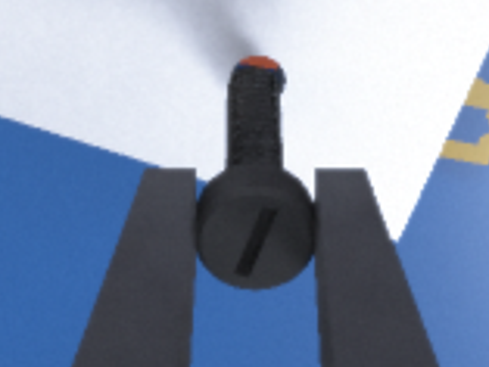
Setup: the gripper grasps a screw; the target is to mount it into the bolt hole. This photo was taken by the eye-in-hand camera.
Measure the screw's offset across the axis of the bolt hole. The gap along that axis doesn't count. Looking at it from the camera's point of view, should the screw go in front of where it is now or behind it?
front

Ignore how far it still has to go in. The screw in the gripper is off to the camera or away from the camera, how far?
Away from the camera, 0.9 mm.

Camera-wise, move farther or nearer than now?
Nearer
